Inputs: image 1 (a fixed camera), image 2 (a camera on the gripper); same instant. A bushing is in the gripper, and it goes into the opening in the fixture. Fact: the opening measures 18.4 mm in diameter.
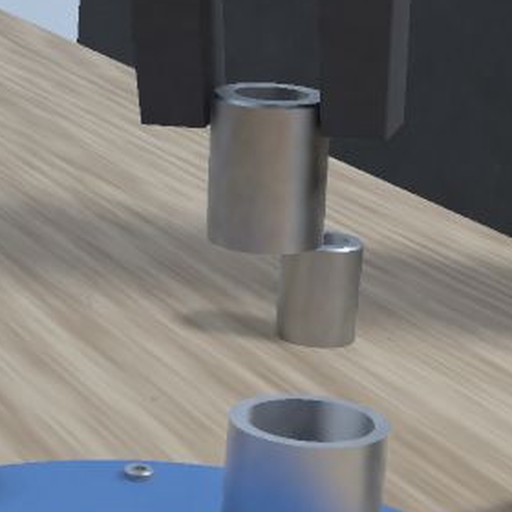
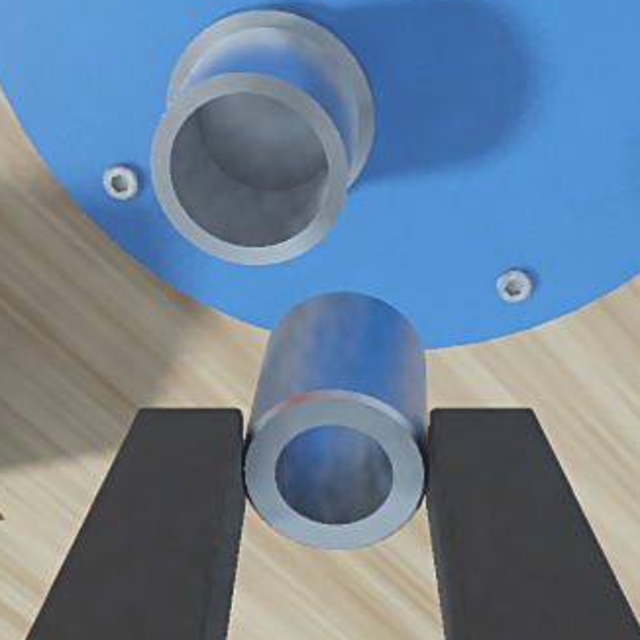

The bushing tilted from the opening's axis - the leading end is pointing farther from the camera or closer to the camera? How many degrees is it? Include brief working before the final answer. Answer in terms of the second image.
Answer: If it were straight, the bushing would be seen about 30° from end-on
It's seen about 27° from end-on
Its rear end leans 30 - 27 = 3° closer to the camera, so its leading end points farther from the camera
Final answer: farther, 3 degrees
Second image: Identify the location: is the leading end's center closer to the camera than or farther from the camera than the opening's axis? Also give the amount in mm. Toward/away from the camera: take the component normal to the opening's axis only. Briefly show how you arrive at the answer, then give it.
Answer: The second image: leading end at (344, 366), opening at (248, 173)
The first image: leading end at (264, 238), opening at (310, 419)
Let g be the gap along the axis, d the offset away from the second image's camera, and s the offset to the right in the second image
s ≈ 15.2 mm
In the second image it looks 14.4 mm out along the axis: 0.37 g + 0.92 d - 0.14 s = 14.4
In the first image it looks 25.4 mm out along the axis: 0.95 g + 0.28 d + 0.15 s = 25.4
Solving: g = 21.6 mm, d = 9.3 mm
Final answer: farther, 9.3 mm
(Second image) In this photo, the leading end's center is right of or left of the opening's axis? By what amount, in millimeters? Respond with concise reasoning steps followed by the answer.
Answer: Leading end at (344, 366), opening at (248, 173)
Gap along the axis ≈ 21.7 mm
Pushed straight in, it lands at (357, 277)
Its miss has a component of 130.4 px right
Scale that way ≈ 8.58 px/mm
Offset = 130.4 / 8.58 = 15.2 mm
Final answer: right, 15.2 mm
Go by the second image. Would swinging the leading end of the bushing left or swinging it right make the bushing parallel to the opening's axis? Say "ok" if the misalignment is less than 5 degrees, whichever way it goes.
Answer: ok
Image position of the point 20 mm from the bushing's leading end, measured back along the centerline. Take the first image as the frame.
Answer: (271, 101)
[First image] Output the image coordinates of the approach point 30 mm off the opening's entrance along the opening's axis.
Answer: (329, 211)
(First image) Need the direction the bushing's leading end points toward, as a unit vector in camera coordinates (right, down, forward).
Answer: [-0.07, 0.95, 0.31]
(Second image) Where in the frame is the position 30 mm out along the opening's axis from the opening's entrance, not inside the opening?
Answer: (204, 287)
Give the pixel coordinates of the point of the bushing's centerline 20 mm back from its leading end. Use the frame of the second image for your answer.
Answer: (334, 469)
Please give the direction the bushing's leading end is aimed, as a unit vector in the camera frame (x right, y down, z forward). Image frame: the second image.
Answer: [0.05, -0.53, 0.85]
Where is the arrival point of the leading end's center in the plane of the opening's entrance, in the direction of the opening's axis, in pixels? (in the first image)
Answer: (252, 381)
